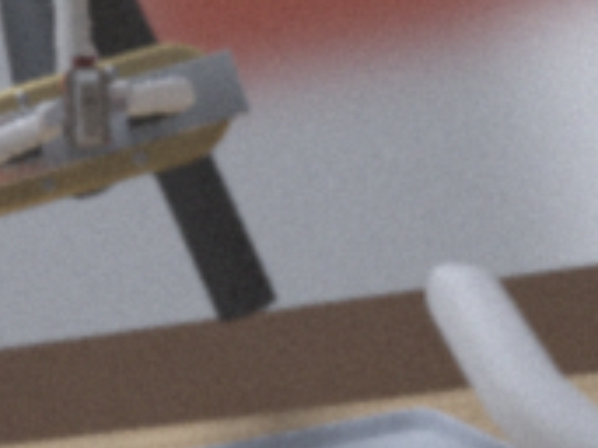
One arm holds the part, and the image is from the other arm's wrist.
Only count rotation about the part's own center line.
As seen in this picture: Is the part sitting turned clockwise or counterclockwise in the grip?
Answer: Clockwise
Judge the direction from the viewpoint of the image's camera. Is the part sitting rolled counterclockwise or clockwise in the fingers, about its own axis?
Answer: Clockwise
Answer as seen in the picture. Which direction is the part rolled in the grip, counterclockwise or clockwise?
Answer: Clockwise
